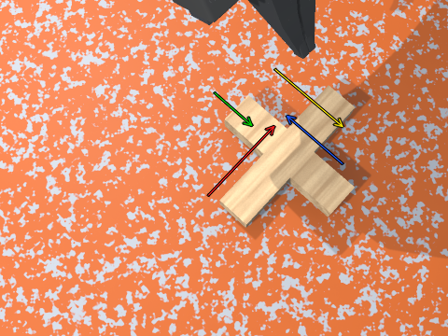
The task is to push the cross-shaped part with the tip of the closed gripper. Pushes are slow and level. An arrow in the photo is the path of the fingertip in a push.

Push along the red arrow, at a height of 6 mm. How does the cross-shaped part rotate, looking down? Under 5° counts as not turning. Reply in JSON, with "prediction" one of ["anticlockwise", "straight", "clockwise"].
{"prediction": "clockwise"}
